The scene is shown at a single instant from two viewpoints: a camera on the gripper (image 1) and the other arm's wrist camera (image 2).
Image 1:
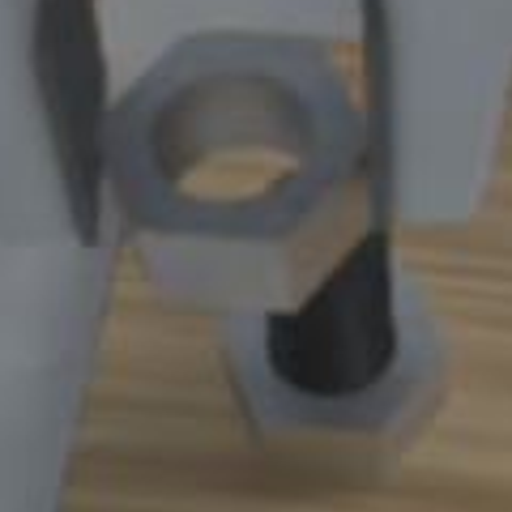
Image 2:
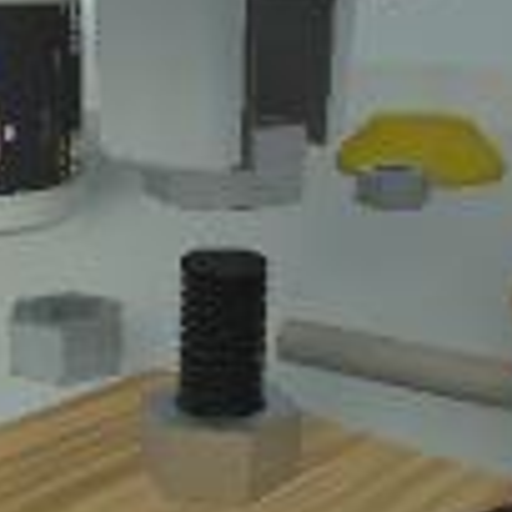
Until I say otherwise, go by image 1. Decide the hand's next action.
Shift the held part 6 mm right and 4 mm to the far side. Then push it straight on.
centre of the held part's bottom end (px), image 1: (244, 209)
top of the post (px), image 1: (320, 213)
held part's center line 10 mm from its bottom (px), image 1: (230, 134)
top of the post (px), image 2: (224, 258)
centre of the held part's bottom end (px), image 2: (221, 195)
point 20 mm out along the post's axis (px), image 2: (229, 106)
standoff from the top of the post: 7 mm
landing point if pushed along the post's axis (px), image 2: (220, 244)
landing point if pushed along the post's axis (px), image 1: (251, 256)
